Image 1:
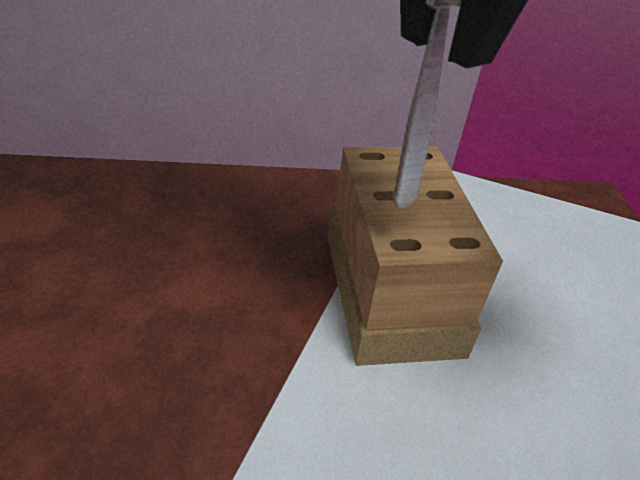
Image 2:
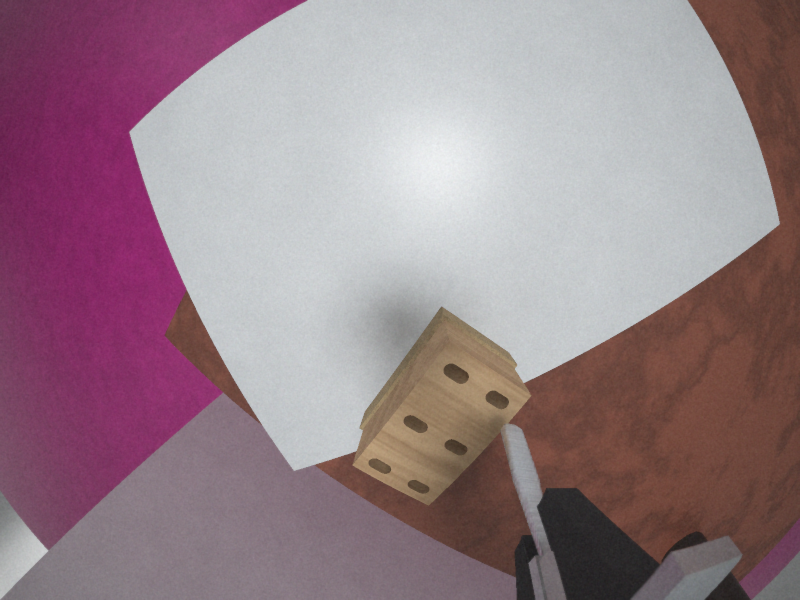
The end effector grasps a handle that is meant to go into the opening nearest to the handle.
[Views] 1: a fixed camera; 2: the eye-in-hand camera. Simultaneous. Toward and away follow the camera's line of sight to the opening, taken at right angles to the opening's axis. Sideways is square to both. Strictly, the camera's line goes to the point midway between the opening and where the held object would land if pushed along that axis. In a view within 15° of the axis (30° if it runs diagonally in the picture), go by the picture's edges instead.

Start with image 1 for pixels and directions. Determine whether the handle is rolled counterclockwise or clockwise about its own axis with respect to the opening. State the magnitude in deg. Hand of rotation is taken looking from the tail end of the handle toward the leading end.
counterclockwise, 19°
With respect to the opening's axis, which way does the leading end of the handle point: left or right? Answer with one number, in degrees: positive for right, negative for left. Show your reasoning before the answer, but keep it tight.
Leading end at (403, 205)
50 mm back along its center line: (428, 80)
If it were straight, that would be at (431, 84)
The difference has a component of 4.0 px left
At about 3.05 px/mm, that's 4.0 / 3.05 = 1.3 mm
Its tail end leans asin(1.3 / 50) = 1° that way, so its leading end points right
=> +1
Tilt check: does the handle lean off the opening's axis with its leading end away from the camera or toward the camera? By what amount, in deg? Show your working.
Leading end at (403, 205)
50 mm back along its center line: (428, 80)
If it were straight, that would be at (431, 84)
The difference has a component of 3.6 px away from the camera
At about 1.23 px/mm, that's 3.6 / 1.23 = 2.9 mm
Its tail end leans asin(2.9 / 50) = 3° that way, so its leading end points toward the camera
=> toward, 3°
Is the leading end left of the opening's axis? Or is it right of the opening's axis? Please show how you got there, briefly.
Leading end at (403, 205), opening at (405, 245)
Gap along the axis ≈ 20.0 mm
Pushed straight in, it lands at (394, 242)
Its miss has a component of 11.1 px left
Scale that way ≈ 2.42 px/mm
Offset = 11.1 / 2.42 = 4.6 mm
=> left
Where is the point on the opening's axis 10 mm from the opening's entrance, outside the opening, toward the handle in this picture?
(410, 226)
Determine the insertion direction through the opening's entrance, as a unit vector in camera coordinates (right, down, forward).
[-0.07, 0.75, 0.66]
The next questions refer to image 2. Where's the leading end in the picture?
(510, 426)
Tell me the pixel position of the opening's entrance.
(497, 400)
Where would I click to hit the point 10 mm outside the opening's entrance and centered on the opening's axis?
(501, 409)
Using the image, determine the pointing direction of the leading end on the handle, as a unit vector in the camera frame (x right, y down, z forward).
[0.10, -0.25, 0.96]
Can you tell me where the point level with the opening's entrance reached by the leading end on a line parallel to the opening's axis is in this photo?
(501, 406)
